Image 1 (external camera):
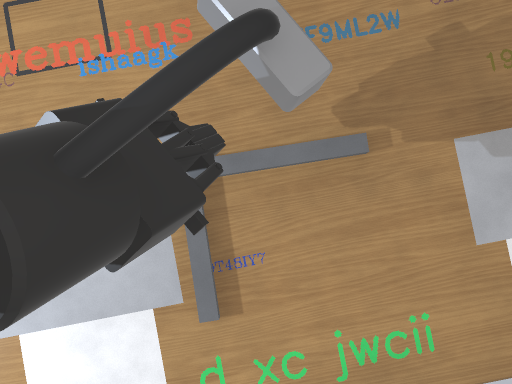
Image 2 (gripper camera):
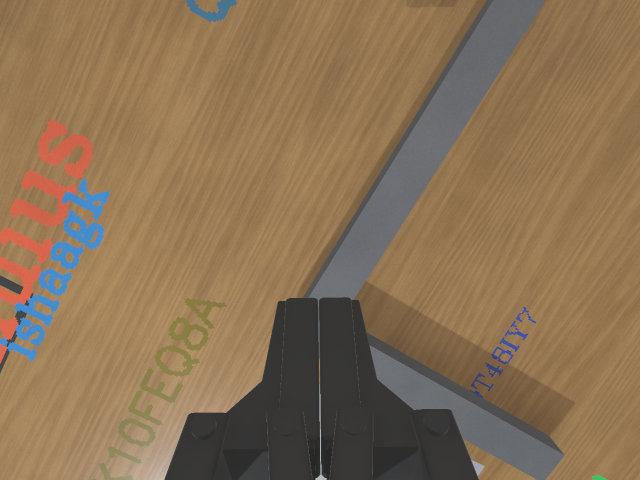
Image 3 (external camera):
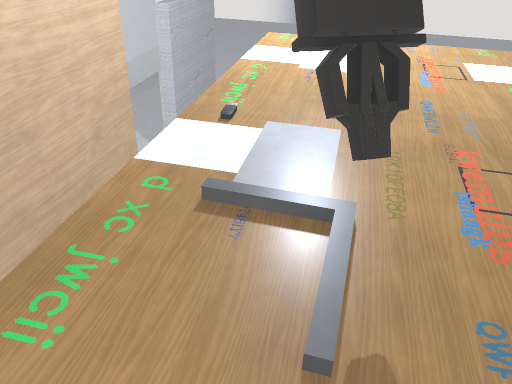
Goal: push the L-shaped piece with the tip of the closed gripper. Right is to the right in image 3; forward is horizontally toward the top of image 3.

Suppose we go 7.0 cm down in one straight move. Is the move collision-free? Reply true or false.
false
